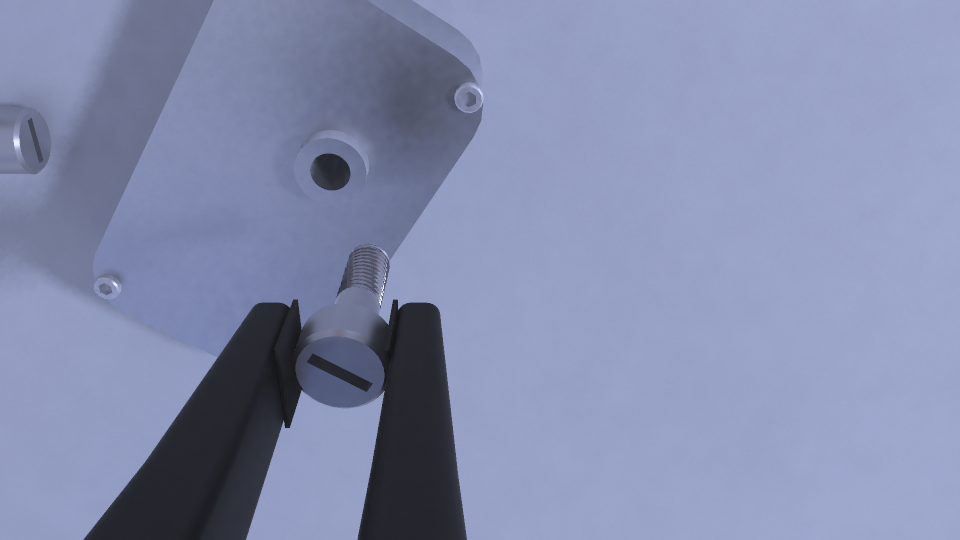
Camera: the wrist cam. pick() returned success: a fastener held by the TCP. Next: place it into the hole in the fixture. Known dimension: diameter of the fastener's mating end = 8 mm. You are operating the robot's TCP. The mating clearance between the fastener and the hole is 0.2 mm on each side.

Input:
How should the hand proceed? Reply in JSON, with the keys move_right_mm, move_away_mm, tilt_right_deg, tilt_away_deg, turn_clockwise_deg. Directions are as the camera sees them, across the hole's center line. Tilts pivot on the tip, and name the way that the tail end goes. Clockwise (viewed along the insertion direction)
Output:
{"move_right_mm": -12.5, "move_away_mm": -3.9, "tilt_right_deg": 1, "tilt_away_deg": 0, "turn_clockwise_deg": 0}
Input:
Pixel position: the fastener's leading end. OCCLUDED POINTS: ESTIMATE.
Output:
(369, 261)
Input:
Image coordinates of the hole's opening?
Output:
(330, 172)
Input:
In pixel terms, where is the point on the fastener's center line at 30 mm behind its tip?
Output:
(344, 354)
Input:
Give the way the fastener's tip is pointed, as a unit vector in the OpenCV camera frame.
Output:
[0.01, -0.50, 0.87]
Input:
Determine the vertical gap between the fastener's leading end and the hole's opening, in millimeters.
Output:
23.8 mm
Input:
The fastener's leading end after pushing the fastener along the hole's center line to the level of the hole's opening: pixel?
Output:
(382, 206)
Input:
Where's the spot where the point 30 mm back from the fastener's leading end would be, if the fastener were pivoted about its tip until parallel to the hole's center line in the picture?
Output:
(347, 355)
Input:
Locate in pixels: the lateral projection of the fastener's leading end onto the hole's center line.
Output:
(310, 223)
